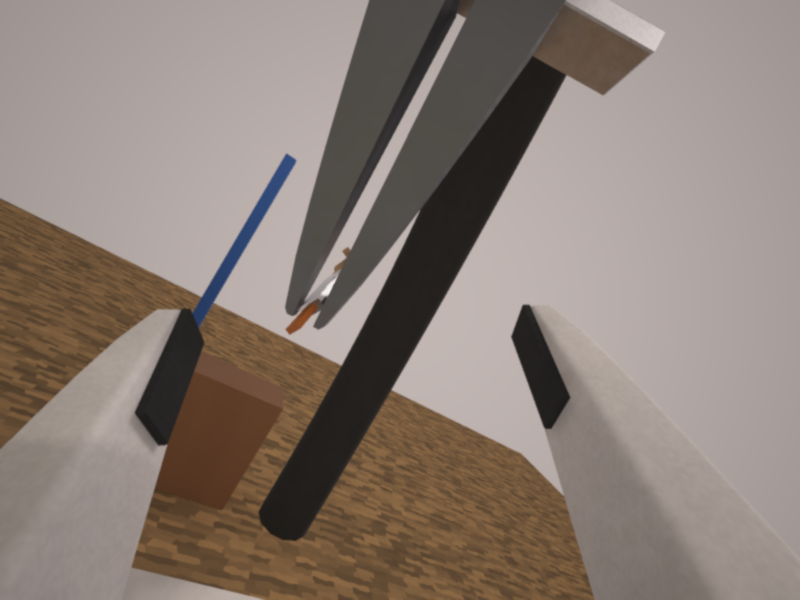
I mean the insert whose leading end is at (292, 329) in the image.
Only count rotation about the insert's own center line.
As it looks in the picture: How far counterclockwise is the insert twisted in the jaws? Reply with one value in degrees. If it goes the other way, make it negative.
-30

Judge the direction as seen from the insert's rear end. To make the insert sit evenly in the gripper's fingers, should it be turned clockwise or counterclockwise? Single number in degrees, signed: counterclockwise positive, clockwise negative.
-30

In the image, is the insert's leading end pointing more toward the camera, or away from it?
toward

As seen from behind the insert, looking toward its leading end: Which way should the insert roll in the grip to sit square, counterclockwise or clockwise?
clockwise

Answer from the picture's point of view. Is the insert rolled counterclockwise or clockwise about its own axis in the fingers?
clockwise
